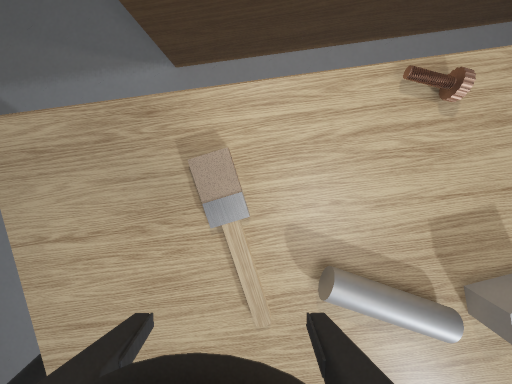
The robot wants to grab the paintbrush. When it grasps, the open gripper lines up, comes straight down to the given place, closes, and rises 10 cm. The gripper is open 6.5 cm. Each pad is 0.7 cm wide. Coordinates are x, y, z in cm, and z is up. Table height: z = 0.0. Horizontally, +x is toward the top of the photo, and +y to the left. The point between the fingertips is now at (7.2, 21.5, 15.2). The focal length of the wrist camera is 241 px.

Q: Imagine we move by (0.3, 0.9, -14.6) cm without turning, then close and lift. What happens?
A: It's held firmly, and lifts cleanly.
